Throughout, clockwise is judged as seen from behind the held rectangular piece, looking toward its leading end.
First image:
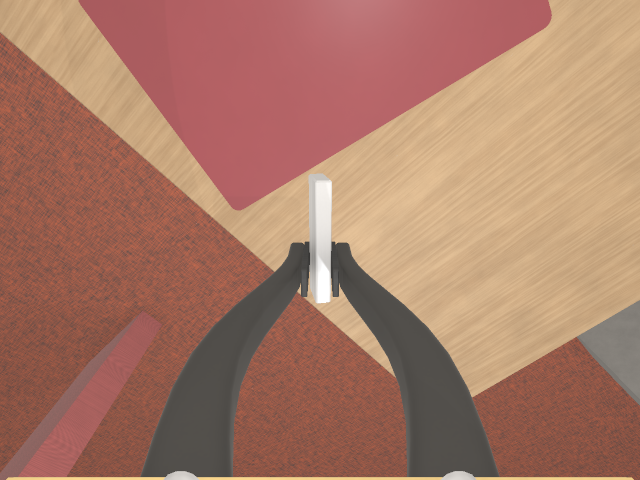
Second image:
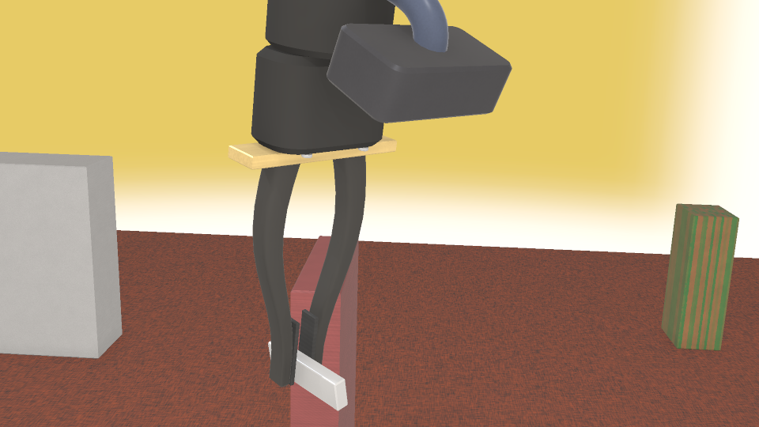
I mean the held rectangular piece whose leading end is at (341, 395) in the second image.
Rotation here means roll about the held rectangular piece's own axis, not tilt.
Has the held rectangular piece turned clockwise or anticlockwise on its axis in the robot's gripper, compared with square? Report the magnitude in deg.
11.9 degrees clockwise
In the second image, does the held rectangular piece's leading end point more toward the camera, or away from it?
Toward
